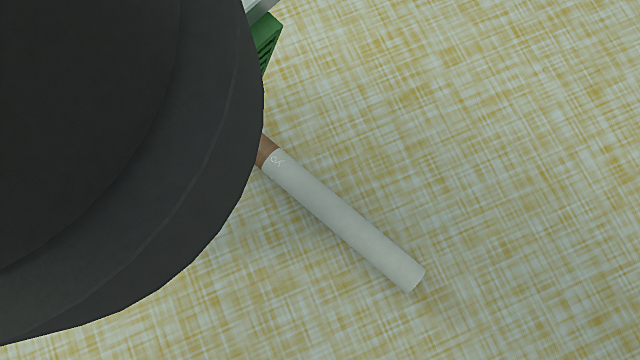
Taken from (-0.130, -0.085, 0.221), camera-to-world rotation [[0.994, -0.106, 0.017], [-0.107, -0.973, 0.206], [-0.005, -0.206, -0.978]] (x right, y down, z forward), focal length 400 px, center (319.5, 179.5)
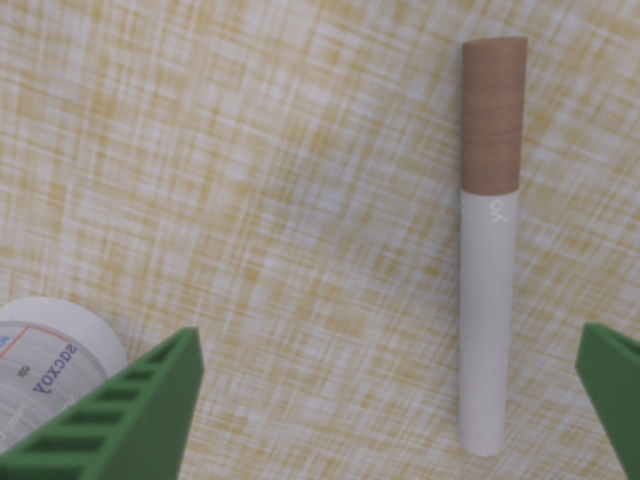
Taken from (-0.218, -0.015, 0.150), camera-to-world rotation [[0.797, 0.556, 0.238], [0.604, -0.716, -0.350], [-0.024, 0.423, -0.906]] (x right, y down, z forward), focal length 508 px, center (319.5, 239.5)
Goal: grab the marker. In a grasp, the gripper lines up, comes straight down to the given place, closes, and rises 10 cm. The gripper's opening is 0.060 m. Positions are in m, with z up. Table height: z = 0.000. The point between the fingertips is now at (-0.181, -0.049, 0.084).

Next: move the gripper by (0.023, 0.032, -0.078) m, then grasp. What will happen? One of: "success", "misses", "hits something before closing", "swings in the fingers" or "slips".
success
